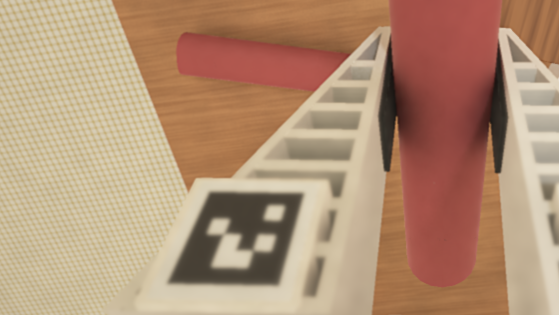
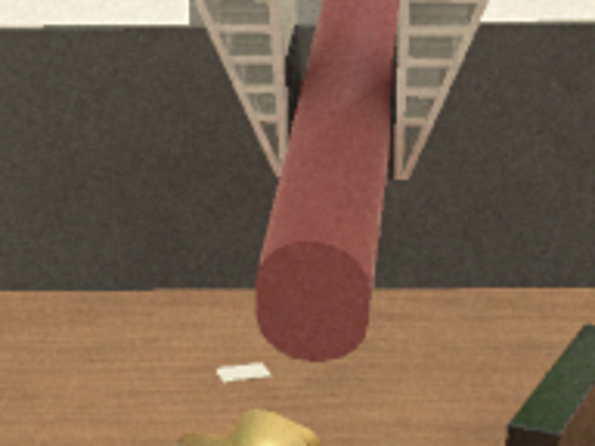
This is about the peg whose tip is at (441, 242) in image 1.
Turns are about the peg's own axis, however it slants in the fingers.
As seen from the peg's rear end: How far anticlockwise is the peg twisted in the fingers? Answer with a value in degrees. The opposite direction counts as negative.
2
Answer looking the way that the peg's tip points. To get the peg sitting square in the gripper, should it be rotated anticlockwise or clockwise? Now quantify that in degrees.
clockwise, 2 degrees
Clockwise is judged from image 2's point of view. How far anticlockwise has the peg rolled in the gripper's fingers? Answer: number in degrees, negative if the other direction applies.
-2
